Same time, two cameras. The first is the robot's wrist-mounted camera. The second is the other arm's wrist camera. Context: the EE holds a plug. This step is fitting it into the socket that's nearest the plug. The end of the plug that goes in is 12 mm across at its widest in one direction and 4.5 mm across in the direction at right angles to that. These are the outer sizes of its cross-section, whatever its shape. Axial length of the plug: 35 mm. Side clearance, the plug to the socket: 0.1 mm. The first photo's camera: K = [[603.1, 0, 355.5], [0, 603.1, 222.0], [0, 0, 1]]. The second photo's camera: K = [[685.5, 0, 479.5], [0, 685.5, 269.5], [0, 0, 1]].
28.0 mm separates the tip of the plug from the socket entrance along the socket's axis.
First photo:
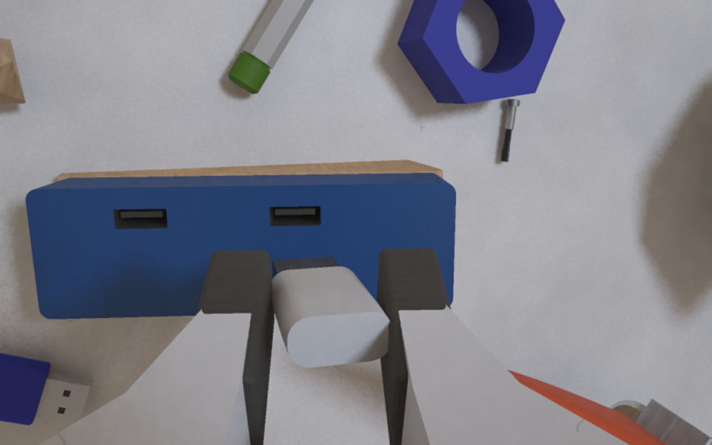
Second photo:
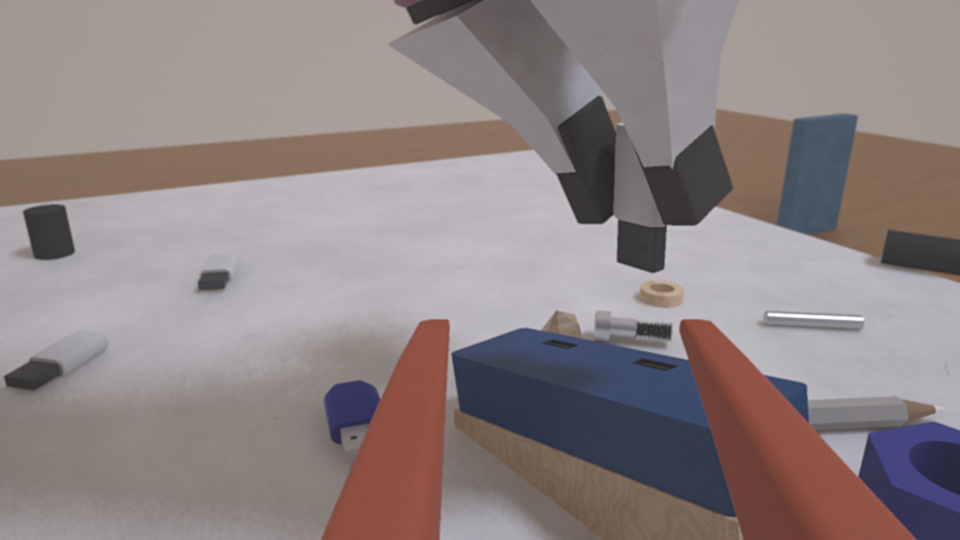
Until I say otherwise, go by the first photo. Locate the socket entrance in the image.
[295, 216]

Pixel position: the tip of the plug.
[303, 268]

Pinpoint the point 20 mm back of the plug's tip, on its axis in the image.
[321, 303]

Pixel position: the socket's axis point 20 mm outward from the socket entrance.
[290, 235]

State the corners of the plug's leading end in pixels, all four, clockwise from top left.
[271, 259], [333, 255], [333, 277], [272, 282]

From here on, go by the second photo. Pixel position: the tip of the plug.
[639, 266]

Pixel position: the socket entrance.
[654, 364]

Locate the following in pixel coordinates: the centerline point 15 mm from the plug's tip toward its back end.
[642, 208]

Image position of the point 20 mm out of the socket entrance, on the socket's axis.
[647, 291]

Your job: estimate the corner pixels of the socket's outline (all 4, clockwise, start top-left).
[630, 363], [641, 358], [678, 365], [667, 371]

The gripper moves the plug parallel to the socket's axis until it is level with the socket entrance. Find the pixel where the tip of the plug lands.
[650, 371]

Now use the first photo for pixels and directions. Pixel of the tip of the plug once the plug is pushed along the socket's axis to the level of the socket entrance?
[306, 235]

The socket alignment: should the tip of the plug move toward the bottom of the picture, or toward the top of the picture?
Up

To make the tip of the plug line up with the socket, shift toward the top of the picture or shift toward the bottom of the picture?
Up

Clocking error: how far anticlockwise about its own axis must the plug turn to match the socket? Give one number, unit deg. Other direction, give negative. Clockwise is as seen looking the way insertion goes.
0.5

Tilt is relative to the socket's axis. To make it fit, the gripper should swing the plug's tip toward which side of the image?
Right

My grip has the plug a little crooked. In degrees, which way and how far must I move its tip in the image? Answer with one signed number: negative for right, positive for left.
-10.5°
